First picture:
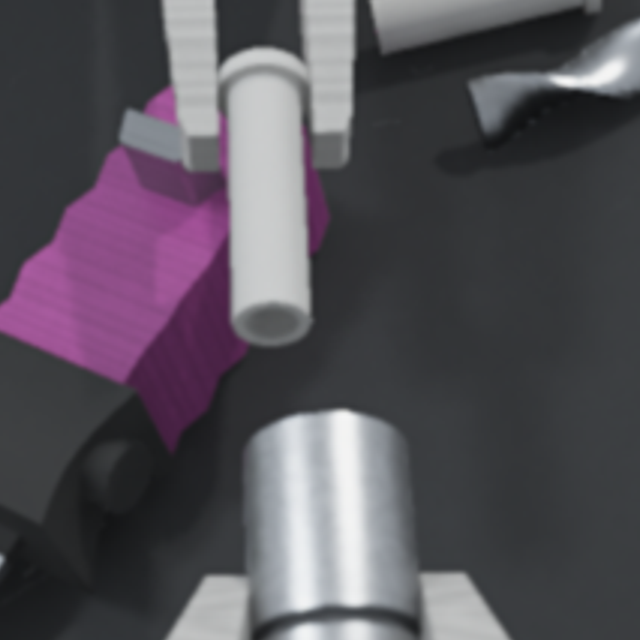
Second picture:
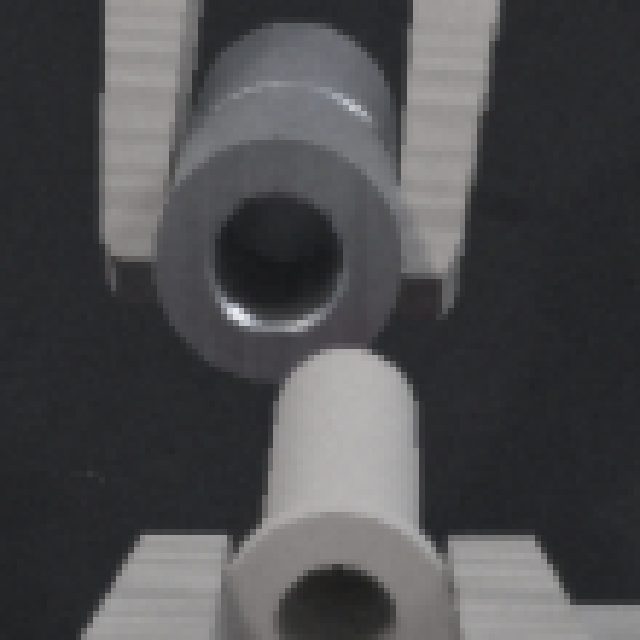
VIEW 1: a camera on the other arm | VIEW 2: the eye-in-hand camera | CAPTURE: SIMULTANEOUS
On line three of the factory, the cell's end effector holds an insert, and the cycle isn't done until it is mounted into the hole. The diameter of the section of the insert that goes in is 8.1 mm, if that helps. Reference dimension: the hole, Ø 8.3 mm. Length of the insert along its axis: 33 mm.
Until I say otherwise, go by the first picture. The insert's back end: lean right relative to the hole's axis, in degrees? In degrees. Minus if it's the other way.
0

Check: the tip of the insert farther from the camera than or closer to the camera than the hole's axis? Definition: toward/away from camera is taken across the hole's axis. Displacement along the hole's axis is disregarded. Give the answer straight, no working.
farther

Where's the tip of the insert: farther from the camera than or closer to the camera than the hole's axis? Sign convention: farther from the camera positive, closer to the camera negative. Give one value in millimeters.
4.6
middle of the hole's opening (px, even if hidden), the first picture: [325, 455]
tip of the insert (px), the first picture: [271, 323]
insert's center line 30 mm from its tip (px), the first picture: [264, 104]
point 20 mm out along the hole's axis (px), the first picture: [315, 284]
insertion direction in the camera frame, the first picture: [0.05, 0.91, -0.41]
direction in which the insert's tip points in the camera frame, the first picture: [0.04, 0.91, -0.42]
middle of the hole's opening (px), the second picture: [277, 262]
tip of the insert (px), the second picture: [346, 415]
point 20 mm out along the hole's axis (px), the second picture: [267, 342]
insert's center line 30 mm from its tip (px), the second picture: [337, 600]
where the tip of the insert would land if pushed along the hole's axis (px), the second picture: [348, 335]
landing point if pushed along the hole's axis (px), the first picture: [278, 479]

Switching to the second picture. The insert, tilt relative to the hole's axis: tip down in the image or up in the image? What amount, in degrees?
up, 1°

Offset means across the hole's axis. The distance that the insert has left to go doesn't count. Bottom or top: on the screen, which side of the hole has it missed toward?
bottom

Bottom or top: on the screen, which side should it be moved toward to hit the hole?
top
